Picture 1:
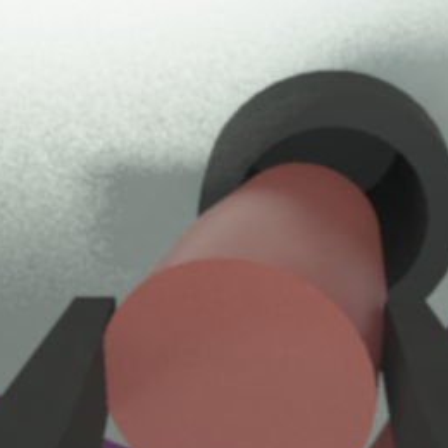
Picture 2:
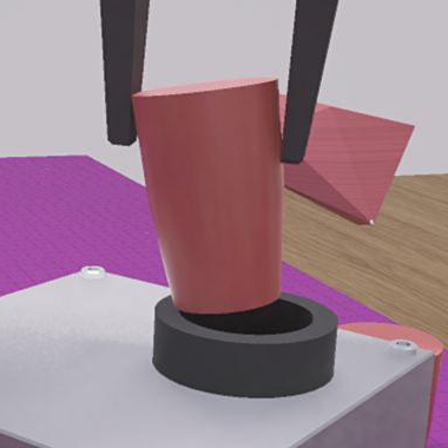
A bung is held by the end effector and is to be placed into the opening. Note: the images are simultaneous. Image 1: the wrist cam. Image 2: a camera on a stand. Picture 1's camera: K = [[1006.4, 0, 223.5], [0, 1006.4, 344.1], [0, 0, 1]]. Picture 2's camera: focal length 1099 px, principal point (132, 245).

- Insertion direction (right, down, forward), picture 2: [-0.04, 0.97, 0.25]
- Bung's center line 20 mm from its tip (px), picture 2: (217, 206)
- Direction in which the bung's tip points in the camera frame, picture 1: [0.23, -0.45, 0.87]

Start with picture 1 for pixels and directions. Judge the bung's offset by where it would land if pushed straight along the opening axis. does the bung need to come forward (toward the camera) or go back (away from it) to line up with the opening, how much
forward, 1.1 mm

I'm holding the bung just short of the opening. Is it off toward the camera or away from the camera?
It's off away from the camera.
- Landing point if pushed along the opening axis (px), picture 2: (225, 313)
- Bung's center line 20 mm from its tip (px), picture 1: (276, 294)
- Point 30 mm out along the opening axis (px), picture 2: (254, 174)

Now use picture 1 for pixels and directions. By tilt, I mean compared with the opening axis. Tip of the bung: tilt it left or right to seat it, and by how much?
Left by 9°

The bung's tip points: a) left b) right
b
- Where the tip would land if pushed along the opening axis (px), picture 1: (301, 230)

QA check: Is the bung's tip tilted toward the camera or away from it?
The tip is tilted 2° away from the camera.
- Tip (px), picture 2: (226, 298)

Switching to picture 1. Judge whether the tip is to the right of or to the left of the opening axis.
Left

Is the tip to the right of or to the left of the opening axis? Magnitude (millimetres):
4.2 mm left
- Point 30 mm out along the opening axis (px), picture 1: (336, 314)
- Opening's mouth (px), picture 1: (329, 222)
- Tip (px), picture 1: (301, 238)
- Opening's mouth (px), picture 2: (245, 312)

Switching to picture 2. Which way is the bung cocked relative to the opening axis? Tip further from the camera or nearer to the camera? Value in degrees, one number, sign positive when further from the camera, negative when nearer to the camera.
-2

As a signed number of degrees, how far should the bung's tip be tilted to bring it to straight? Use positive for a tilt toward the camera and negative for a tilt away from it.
-2°
